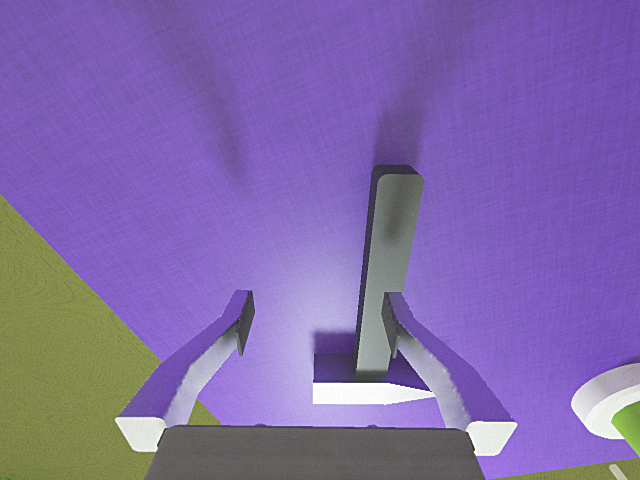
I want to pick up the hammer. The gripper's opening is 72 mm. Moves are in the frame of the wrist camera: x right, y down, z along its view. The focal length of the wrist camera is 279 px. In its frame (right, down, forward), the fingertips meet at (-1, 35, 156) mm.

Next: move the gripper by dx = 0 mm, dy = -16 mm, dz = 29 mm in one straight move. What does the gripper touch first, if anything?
The hammer
